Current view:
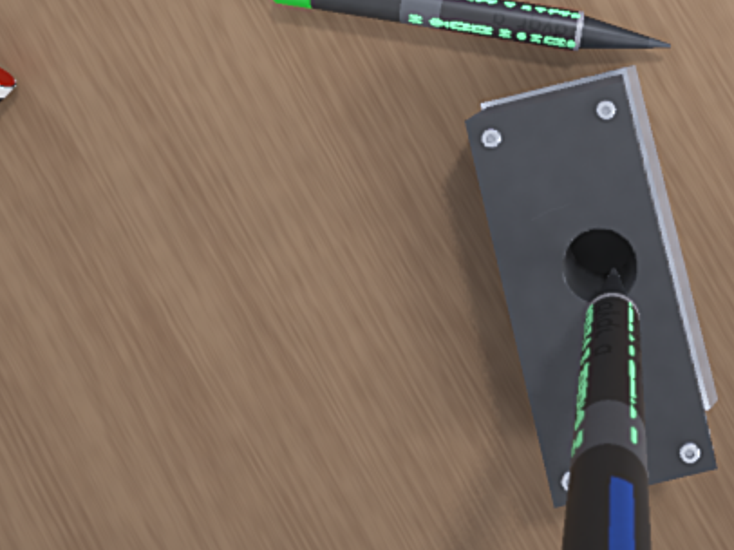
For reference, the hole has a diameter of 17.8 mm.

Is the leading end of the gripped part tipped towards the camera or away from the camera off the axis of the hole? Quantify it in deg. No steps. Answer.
4 degrees towards
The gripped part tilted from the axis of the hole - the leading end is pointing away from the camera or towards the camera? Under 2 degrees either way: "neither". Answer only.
Towards
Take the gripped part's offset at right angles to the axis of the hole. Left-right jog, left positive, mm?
3.4 mm
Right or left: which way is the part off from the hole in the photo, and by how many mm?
Right, 3.4 mm
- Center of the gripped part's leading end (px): [613, 270]
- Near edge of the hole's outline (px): [602, 229]
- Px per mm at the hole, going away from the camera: 4.3
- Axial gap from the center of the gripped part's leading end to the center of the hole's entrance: 1.8 mm
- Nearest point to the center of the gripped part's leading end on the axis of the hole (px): [599, 269]
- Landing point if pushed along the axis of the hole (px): [613, 267]
